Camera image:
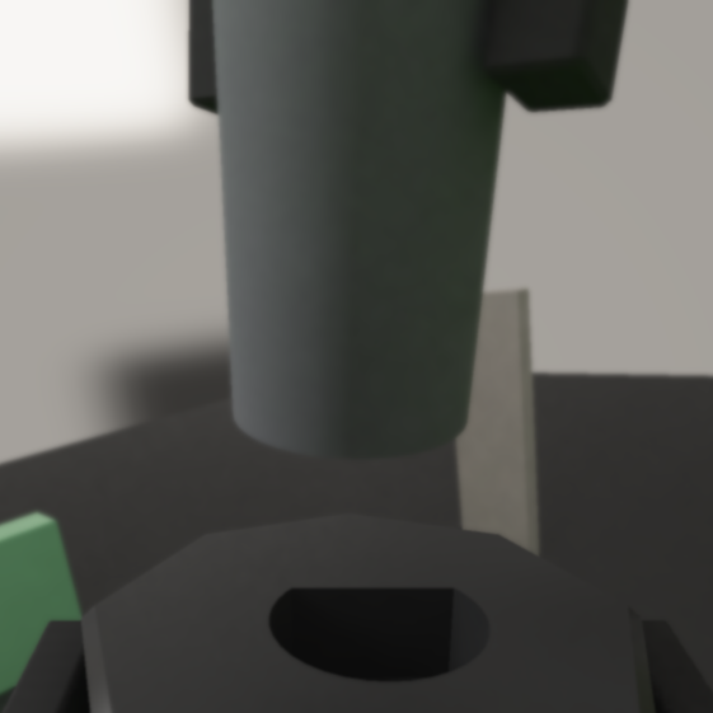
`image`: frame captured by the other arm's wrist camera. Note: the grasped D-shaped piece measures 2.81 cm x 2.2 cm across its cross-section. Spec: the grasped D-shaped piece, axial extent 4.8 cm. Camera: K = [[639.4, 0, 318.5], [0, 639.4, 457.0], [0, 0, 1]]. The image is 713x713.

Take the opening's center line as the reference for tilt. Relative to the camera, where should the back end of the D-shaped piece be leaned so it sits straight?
Away from the camera

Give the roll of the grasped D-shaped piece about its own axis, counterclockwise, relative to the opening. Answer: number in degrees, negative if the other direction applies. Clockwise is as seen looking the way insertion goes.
35

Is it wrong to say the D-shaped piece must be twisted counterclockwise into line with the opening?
Yes

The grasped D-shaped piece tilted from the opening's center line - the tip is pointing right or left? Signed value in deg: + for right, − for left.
-1

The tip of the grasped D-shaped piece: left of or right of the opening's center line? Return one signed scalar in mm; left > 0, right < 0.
4.0

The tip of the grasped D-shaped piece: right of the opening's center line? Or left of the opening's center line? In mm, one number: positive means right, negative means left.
-4.0

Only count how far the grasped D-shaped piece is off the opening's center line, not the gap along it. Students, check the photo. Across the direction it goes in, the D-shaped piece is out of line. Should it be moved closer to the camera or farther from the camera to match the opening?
Closer

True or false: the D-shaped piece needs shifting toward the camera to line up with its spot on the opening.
True
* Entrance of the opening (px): (377, 616)
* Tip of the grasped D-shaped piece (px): (349, 409)
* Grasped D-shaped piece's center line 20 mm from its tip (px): (355, 236)
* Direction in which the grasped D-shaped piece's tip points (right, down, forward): [-0.01, 0.91, 0.42]
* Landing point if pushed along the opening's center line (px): (347, 610)
